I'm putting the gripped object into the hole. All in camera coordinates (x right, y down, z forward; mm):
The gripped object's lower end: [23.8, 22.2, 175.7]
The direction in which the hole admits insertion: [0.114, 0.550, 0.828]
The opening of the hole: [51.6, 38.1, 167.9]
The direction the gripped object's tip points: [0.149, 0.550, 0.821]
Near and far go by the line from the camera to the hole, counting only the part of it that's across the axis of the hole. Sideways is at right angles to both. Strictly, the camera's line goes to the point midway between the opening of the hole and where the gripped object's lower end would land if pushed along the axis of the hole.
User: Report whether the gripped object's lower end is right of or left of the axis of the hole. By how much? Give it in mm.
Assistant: left, 31 mm

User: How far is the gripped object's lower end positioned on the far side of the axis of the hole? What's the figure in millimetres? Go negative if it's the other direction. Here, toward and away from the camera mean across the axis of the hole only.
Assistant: 10

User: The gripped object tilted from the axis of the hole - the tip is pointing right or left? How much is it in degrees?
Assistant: right, 2°
